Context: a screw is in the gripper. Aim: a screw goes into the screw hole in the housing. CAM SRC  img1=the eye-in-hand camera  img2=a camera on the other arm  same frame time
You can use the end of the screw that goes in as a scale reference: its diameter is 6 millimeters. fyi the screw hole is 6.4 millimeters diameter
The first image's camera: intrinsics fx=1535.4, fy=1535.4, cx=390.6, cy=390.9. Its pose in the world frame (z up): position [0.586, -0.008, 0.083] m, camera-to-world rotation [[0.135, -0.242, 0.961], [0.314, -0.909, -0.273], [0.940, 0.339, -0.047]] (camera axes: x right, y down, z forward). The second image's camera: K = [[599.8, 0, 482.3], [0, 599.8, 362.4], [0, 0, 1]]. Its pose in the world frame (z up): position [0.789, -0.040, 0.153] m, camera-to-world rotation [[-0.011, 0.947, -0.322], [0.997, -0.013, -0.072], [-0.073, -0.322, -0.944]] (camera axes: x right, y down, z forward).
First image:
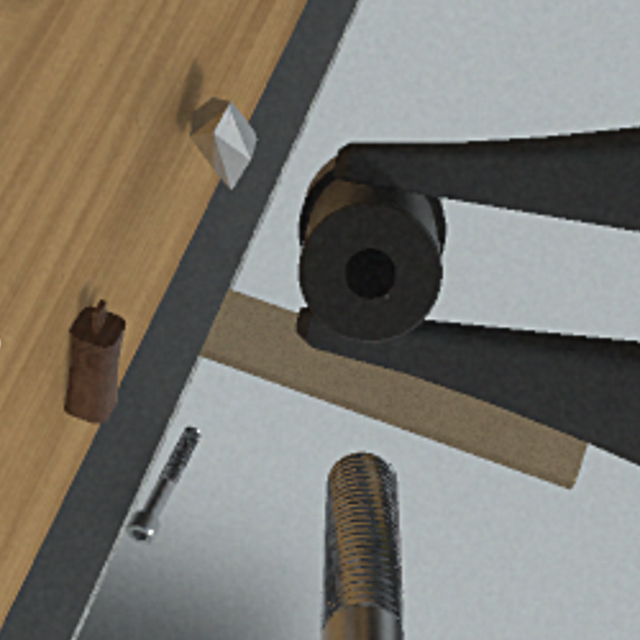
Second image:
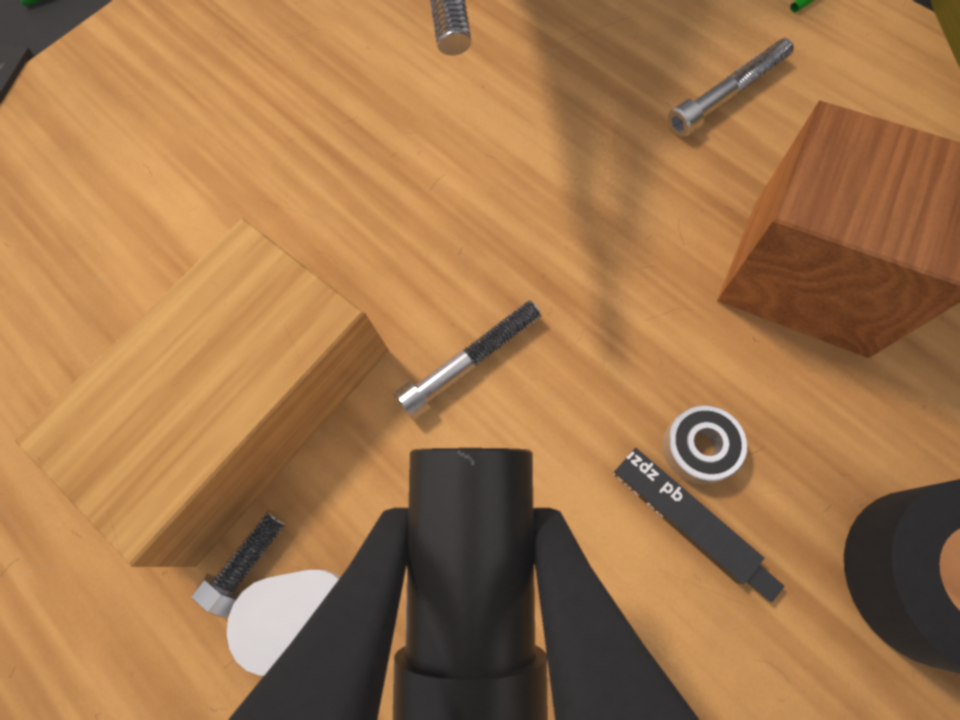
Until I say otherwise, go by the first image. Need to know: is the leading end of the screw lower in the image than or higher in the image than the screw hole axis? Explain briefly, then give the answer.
Tip at (361, 481), screw hole at (370, 273)
Gap along the axis ≈ 66.3 mm
Pushed straight in, it lands at (370, 298)
Its miss has a component of 24.2 px down in the image
Scale that way ≈ 7.86 px/mm
Offset = 24.2 / 7.86 = 3.1 mm
Answer: Lower

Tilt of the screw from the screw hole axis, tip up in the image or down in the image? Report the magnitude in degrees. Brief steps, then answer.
Tip at (361, 481)
20 mm back along its center line: (362, 617)
If it were straight, that would be at (357, 579)
The difference has a component of 39.5 px down in the image
At about 12.91 px/mm, that's 39.5 / 12.91 = 3.1 mm
Its back end leans asin(3.1 / 20) = 9° that way, so its tip points up in the image
Answer: 9° up

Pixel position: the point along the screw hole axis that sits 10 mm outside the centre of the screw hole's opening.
(369, 292)

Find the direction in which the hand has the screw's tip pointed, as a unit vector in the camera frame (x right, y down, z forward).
[-0.02, -0.43, 0.90]

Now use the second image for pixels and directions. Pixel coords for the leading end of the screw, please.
(454, 44)

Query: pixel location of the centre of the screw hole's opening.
(471, 450)

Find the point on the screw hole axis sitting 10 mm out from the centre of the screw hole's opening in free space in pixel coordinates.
(471, 382)

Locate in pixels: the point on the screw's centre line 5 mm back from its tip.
(450, 17)

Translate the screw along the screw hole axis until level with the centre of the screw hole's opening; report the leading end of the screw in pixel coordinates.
(450, 449)
